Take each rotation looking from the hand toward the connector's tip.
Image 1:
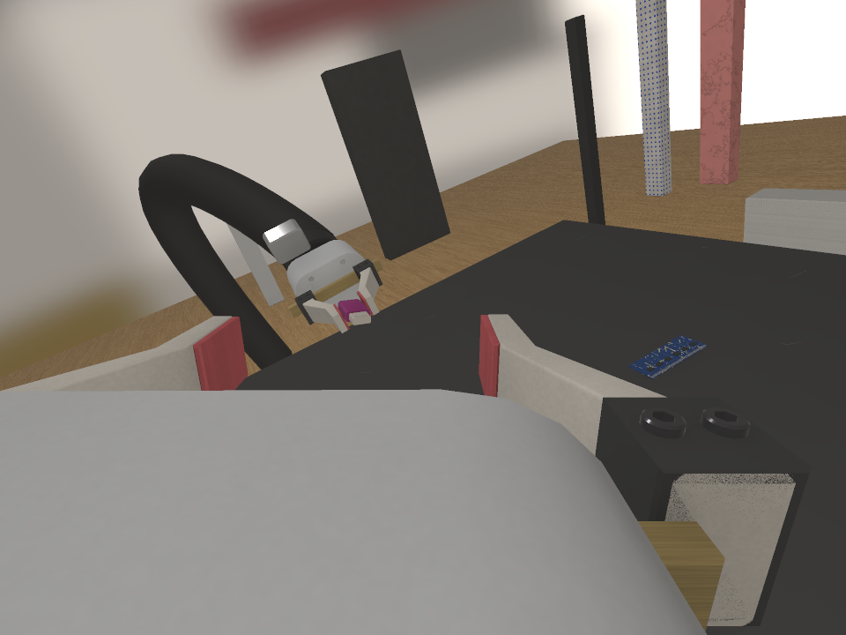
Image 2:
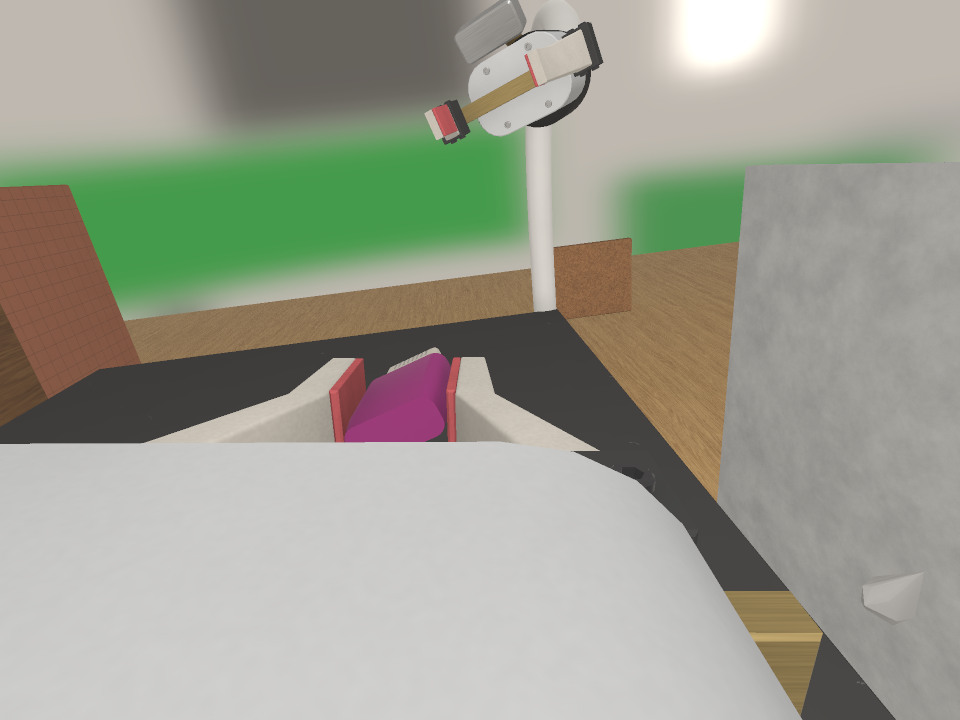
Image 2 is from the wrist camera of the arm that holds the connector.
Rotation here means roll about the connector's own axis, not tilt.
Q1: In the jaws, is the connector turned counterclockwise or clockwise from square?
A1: Counterclockwise
